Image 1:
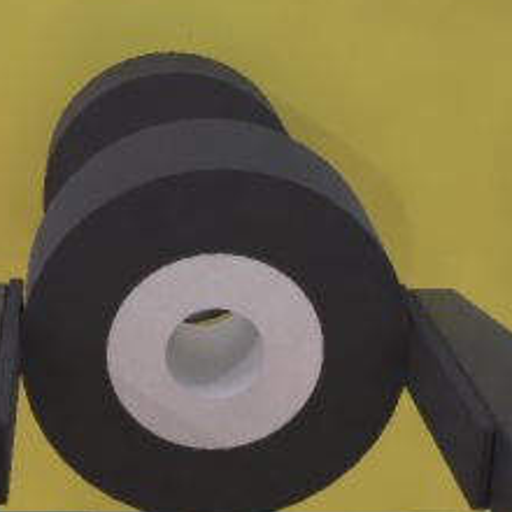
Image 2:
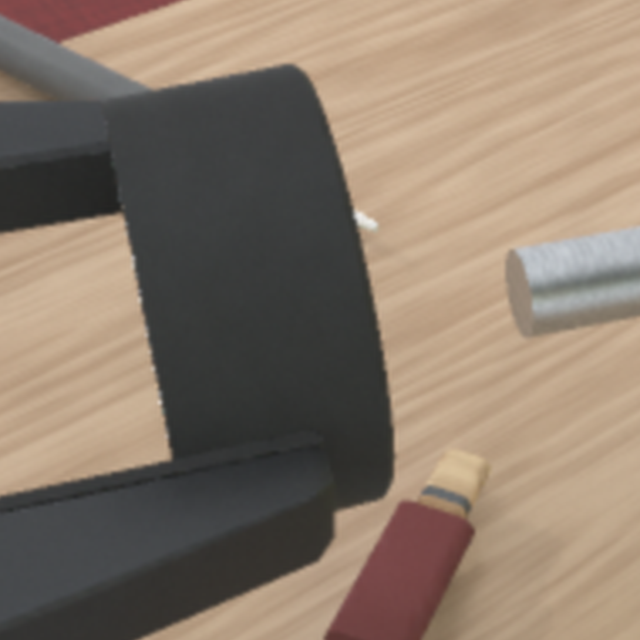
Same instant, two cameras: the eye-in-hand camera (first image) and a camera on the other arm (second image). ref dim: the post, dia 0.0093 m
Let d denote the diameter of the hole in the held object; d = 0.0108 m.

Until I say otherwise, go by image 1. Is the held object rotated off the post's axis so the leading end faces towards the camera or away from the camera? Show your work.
Leading end at (202, 285)
10 mm back along its center line: (209, 319)
If it were straight, that would be at (209, 314)
The difference has a component of 5.4 px away from the camera
At about 8.19 px/mm, that's 5.4 / 8.19 = 0.7 mm
Its tail end leans asin(0.7 / 10) = 4° that way, so its leading end points towards the camera
Answer: towards
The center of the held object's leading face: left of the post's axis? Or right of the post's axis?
right
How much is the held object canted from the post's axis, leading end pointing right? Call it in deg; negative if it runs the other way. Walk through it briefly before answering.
Leading end at (202, 285)
10 mm back along its center line: (209, 319)
If it were straight, that would be at (209, 314)
The difference has a component of 1.1 px left
At about 8.78 px/mm, that's 1.1 / 8.78 = 0.1 mm
Its tail end leans asin(0.1 / 10) = 1° that way, so its leading end points right
Answer: +1
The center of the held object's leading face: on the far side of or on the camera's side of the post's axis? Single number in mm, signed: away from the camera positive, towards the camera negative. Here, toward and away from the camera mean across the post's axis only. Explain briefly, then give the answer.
Image 1: leading end at (202, 285), post at (189, 286)
Image 2: leading end at (340, 276), post at (519, 293)
Let g be the gap along the axis, d the offset away from image 1's camera, and s the offset to the right in image 1
s ≈ 1.7 mm
In image 1 it looks 0.1 mm out along the axis: 0.34 g + 0.94 d - 0.01 s = 0.1
In image 2 it looks 16.7 mm out along the axis: 0.97 g + 0.14 d - 0.22 s = 16.7
Solving: g = 18.6 mm, d = -6.6 mm
Answer: -6.6
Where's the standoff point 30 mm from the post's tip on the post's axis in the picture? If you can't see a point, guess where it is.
(205, 374)
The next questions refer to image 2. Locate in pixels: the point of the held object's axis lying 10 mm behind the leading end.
(237, 300)
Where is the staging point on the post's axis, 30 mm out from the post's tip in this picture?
(224, 348)
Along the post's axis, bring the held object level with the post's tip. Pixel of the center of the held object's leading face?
(523, 244)
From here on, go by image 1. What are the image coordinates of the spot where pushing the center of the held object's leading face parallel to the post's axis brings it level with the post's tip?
(193, 238)
